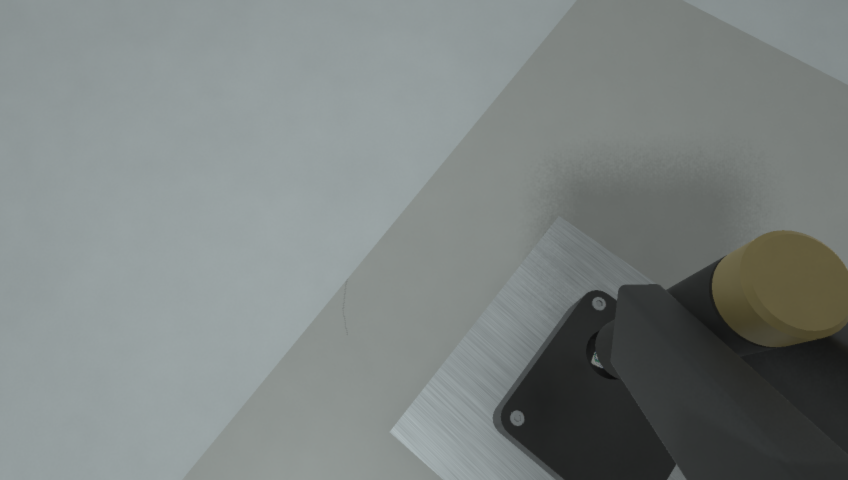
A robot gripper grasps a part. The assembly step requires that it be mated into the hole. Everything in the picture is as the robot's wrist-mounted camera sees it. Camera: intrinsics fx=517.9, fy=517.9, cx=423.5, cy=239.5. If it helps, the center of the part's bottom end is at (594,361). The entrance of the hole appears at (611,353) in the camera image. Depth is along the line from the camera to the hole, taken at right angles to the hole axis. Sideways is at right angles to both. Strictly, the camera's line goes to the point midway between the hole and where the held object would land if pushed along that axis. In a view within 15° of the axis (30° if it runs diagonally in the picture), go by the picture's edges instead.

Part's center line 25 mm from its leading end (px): (621,351)
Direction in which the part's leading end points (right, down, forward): [0.00, 0.34, 0.94]
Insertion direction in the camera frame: [0.01, 0.34, 0.94]
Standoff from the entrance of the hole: 6 mm
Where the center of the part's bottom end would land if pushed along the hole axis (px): (588,363)
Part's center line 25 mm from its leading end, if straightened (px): (620,351)
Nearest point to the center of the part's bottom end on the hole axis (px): (617,351)
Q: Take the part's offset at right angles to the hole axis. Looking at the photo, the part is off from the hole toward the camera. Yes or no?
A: Yes
